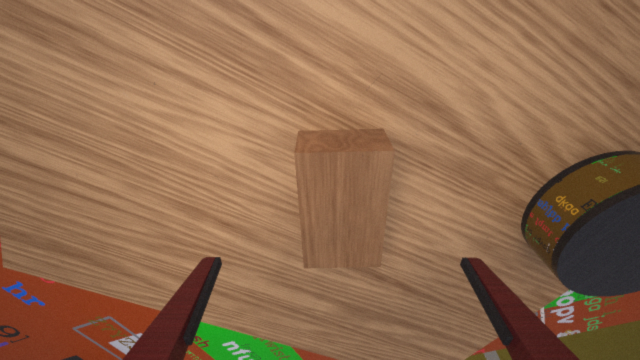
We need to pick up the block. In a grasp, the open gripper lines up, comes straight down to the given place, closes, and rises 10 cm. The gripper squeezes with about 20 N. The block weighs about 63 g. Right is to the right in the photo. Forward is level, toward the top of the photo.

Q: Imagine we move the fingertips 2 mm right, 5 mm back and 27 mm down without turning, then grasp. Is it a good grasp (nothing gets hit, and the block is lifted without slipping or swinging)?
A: No.

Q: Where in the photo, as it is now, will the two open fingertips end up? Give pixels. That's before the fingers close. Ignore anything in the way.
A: (242, 228) and (441, 228)
